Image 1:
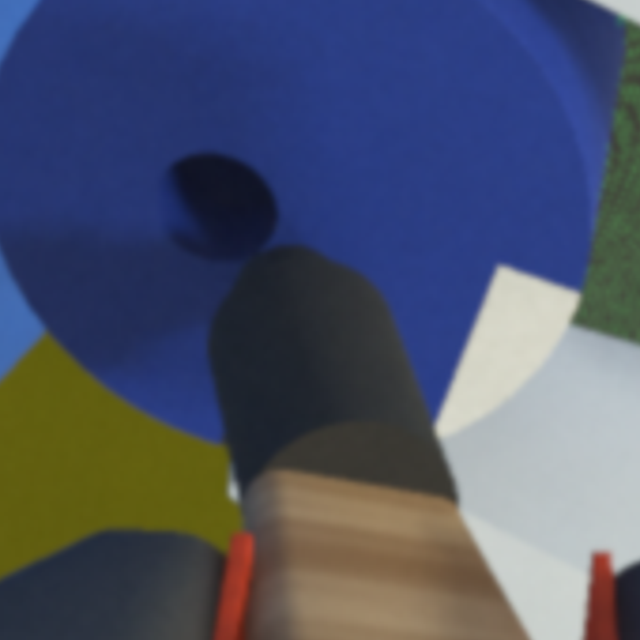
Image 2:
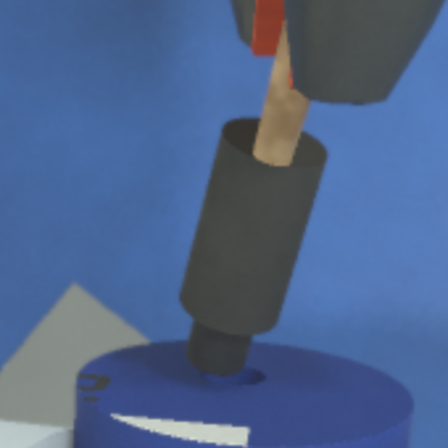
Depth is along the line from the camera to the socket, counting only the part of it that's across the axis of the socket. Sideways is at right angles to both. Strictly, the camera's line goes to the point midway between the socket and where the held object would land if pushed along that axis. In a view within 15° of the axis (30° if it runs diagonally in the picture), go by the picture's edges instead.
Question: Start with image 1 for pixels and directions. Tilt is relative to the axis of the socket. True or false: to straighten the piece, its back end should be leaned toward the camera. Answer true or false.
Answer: false
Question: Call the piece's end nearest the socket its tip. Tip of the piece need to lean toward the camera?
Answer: Yes
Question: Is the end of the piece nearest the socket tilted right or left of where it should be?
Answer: left
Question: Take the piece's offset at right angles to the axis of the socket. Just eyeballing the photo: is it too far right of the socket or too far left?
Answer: It's too far right.
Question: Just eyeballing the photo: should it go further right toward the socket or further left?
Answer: It should go further left.
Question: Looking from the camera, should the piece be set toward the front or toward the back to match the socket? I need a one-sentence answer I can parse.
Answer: It should be set toward the front.
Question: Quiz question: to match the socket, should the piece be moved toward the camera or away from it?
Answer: Toward it
